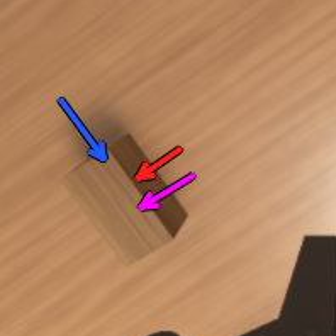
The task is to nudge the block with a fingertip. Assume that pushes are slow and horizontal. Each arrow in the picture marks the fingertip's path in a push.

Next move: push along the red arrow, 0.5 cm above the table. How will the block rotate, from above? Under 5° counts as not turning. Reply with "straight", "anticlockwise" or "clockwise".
anticlockwise
